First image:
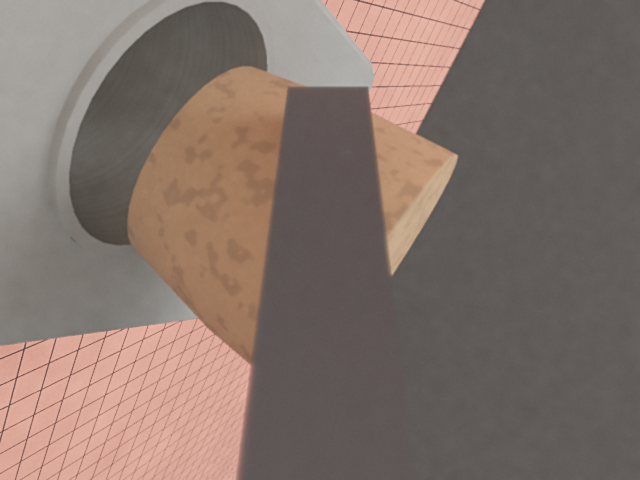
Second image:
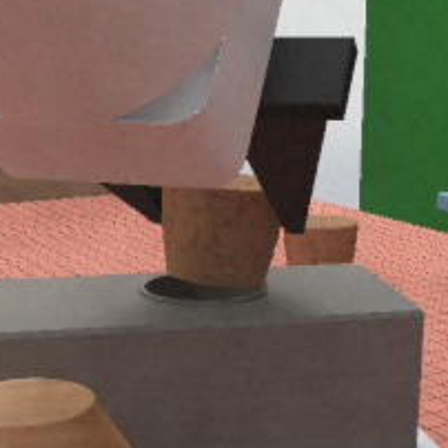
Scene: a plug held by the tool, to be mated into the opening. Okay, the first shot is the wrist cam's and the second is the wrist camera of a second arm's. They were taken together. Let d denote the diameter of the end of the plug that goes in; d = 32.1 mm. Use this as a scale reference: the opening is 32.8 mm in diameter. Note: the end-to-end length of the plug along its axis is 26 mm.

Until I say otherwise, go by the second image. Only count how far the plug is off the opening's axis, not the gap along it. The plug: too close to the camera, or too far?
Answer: Too close
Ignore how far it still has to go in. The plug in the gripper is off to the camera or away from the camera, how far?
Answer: To the camera, 1.5 mm.
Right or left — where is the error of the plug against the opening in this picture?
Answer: Right
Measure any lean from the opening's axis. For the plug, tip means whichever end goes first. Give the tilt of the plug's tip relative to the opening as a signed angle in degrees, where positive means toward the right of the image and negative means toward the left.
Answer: -6°
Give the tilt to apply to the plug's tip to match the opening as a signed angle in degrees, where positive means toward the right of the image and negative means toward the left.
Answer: +6°
